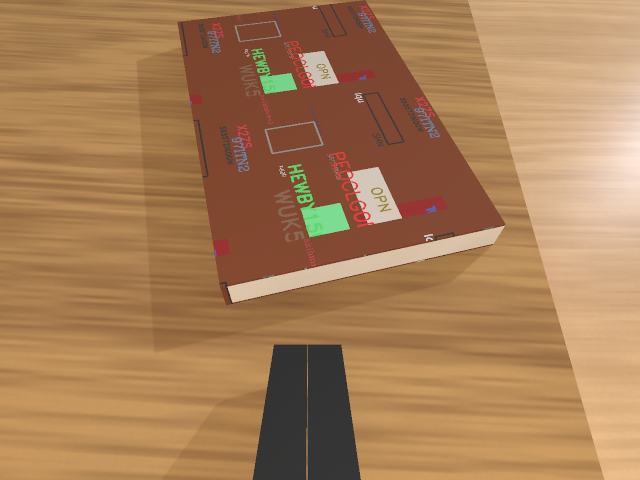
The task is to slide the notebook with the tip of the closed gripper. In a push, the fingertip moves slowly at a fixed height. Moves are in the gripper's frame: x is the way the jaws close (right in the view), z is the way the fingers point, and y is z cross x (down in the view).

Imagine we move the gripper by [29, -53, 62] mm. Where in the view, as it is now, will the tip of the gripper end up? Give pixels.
[383, 155]

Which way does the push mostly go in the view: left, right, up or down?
up

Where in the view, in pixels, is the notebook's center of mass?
[311, 117]

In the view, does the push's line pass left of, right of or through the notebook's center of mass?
Right of it

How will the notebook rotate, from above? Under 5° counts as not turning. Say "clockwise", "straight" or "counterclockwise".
counterclockwise

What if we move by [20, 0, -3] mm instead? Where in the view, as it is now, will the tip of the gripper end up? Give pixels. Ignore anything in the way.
[379, 366]

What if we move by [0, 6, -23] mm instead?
[307, 435]

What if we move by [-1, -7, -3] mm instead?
[303, 342]
